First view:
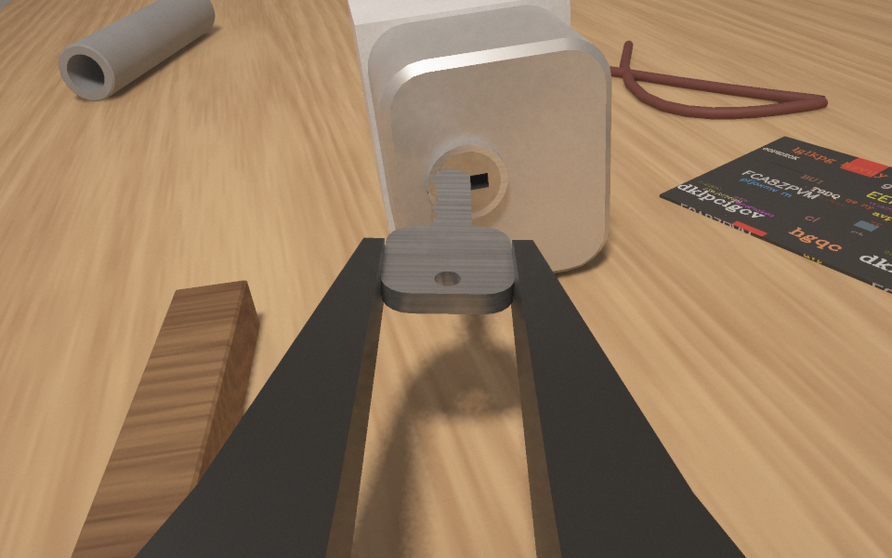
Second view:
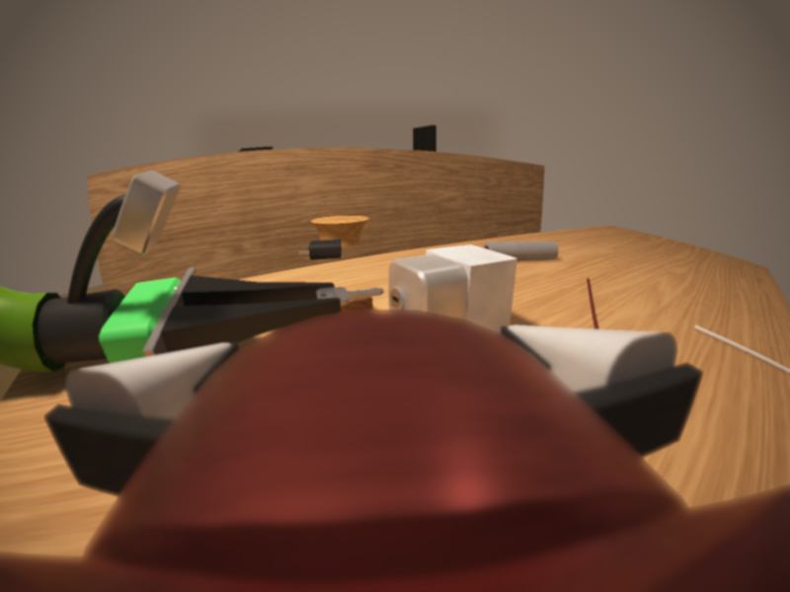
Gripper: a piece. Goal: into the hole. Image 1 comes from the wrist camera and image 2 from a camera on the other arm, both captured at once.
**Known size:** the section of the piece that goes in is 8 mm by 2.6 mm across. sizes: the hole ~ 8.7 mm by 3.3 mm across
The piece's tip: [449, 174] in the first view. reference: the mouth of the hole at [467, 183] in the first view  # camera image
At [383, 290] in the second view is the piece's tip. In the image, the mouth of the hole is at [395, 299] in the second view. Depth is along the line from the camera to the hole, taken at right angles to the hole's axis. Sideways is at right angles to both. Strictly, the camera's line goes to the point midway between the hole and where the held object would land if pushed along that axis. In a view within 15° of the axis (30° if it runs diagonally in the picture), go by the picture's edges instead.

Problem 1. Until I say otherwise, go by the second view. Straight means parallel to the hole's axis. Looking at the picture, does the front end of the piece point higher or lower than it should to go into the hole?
lower

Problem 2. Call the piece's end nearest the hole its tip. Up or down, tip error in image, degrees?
Down 4°

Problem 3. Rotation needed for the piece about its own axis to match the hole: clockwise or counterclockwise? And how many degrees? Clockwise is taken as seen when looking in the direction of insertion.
Counterclockwise, 7°

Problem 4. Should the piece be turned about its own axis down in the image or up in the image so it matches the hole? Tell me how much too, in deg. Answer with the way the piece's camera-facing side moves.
Up, 7°

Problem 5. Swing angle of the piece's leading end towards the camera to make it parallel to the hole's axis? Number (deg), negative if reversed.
-9

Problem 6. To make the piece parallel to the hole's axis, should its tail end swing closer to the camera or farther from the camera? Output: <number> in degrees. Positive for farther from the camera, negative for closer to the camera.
-9

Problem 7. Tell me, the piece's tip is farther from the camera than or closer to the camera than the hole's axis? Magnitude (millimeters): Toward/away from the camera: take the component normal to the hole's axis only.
Farther, 2 mm

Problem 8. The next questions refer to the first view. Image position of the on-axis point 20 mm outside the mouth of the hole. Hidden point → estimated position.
[488, 227]

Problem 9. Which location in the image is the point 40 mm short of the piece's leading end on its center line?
[447, 288]

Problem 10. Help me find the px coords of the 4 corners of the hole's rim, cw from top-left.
[446, 179], [487, 172], [488, 187], [448, 194]

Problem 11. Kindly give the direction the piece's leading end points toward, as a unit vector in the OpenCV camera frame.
[0.01, -0.54, 0.84]

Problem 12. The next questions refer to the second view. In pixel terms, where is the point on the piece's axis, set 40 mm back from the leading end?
[323, 297]

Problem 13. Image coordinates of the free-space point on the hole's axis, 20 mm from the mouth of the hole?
[368, 304]

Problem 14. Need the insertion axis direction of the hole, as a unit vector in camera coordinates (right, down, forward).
[0.88, -0.17, 0.44]

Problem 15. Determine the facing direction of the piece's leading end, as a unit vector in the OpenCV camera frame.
[0.95, -0.12, 0.29]

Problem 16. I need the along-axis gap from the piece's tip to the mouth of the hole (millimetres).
7 mm

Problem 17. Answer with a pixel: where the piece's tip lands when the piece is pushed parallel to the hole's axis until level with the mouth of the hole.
[392, 289]

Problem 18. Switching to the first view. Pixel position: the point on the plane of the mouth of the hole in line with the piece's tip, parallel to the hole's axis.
[443, 161]
